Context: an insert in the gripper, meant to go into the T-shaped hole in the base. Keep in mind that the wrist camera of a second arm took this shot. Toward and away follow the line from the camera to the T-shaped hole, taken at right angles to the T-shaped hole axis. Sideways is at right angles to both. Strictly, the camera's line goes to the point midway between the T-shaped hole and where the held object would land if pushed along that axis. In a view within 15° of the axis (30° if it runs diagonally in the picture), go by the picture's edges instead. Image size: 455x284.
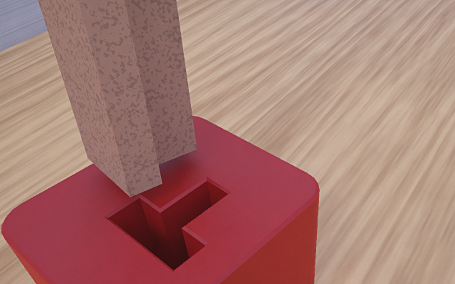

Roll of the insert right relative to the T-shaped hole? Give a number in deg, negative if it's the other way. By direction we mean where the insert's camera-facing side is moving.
-7
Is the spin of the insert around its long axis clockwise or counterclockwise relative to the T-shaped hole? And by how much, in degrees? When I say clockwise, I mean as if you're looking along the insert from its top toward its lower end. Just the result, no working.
clockwise, 7 degrees
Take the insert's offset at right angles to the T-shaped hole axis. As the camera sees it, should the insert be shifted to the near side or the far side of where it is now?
the near side
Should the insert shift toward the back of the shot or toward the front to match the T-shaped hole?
Toward the front
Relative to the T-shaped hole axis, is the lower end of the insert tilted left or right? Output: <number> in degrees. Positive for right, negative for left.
-3
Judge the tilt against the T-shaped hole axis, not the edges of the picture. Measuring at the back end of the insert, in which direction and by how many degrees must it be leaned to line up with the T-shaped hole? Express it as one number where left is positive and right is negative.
+3°
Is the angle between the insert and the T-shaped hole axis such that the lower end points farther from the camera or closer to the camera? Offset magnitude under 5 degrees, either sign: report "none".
closer
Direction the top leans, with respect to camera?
Away from the camera.
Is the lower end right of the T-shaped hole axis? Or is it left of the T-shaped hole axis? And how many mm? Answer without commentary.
left, 5.2 mm
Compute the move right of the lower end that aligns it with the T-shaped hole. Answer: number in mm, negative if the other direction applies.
5.2
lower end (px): [151, 159]
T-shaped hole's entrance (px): [180, 211]
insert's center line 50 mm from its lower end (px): [121, 20]
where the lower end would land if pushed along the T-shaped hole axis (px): [154, 171]
